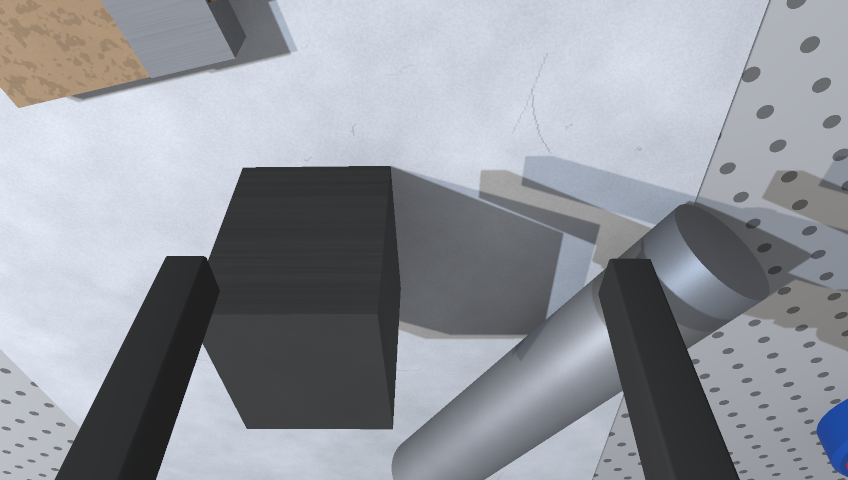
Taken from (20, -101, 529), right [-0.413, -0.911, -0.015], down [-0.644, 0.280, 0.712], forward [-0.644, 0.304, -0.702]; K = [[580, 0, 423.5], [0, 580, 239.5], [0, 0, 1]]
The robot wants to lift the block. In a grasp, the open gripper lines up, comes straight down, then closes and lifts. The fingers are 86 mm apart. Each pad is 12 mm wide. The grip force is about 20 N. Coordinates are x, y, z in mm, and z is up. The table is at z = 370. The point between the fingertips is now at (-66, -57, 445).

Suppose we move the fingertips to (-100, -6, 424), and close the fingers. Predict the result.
It's held firmly, and lifts cleanly.

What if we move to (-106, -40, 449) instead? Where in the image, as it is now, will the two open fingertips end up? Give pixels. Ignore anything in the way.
(253, 390) and (572, 394)

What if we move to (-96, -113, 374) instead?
(482, 114) and (761, 114)

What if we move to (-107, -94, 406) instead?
(439, 225) and (732, 227)

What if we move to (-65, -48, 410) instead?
(218, 182) and (541, 184)
